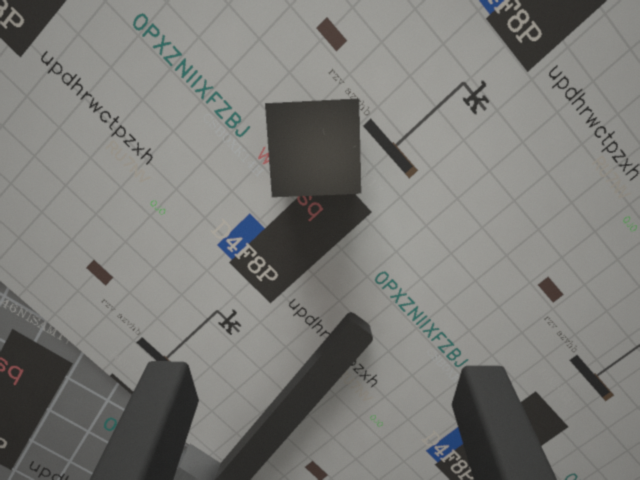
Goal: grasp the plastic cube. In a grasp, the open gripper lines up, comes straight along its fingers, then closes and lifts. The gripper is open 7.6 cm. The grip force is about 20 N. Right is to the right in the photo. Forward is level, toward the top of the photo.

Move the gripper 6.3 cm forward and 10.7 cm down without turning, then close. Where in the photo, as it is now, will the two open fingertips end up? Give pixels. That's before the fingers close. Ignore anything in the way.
(256, 160) and (399, 160)

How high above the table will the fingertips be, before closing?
2.0 cm

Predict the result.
It's held firmly, and lifts cleanly.
